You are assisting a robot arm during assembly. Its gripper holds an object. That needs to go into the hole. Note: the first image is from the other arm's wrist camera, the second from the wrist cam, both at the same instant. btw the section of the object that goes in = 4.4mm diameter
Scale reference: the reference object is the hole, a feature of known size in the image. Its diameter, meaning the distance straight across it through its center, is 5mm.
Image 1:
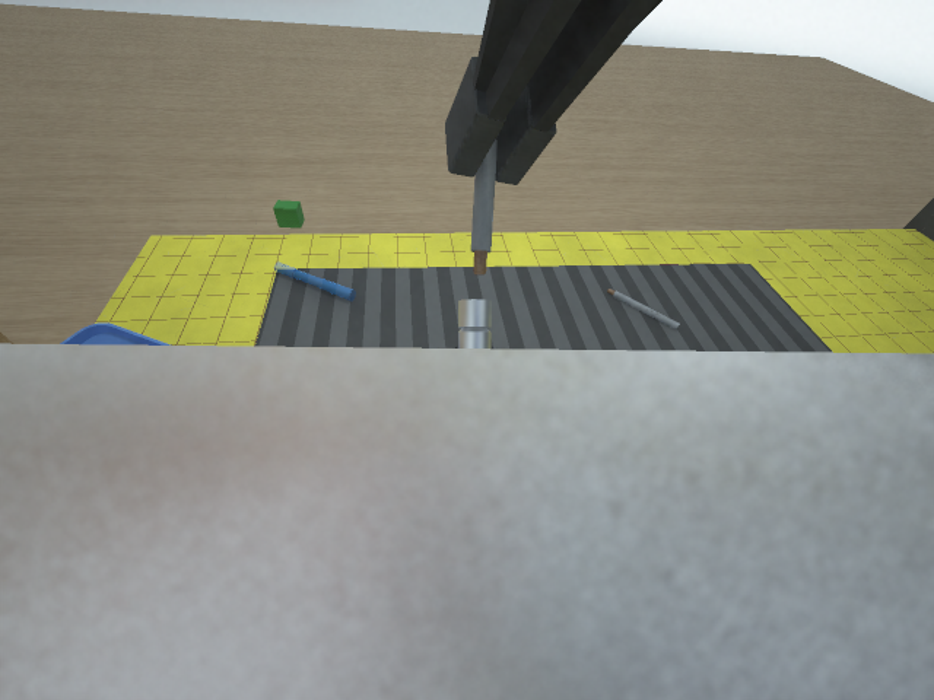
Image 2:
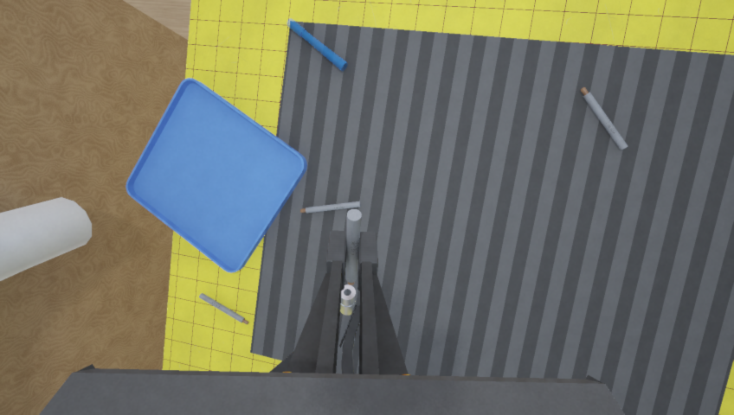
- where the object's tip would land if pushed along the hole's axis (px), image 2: (350, 290)

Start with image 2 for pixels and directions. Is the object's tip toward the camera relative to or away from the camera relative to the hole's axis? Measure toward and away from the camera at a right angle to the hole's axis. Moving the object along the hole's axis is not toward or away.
away

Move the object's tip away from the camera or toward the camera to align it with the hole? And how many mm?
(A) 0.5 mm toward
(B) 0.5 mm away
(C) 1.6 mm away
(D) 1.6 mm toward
D
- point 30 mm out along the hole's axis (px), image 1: (476, 209)
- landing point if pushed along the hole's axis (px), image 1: (479, 302)
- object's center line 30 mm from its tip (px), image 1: (484, 181)
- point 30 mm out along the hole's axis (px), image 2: (347, 267)
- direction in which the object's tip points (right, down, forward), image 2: [-0.06, 0.61, 0.79]

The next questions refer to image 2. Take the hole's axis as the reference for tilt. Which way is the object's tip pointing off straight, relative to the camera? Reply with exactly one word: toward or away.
away

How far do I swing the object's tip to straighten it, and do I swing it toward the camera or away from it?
6°, toward the camera
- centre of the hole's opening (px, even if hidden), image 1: (475, 301)
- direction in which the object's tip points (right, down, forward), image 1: [-0.06, 0.99, 0.09]
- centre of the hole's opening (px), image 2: (347, 292)
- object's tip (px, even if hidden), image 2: (351, 282)
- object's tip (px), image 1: (479, 274)
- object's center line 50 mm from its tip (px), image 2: (352, 241)

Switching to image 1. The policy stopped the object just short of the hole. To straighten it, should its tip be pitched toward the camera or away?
Its tip should be pitched toward the camera.

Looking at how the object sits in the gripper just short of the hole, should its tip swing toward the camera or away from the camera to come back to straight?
Its tip should swing 5° toward the camera.

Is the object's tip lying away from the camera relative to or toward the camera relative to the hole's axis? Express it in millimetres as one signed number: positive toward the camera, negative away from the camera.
-2.3

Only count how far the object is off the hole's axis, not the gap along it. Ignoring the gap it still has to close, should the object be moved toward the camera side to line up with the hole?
Yes
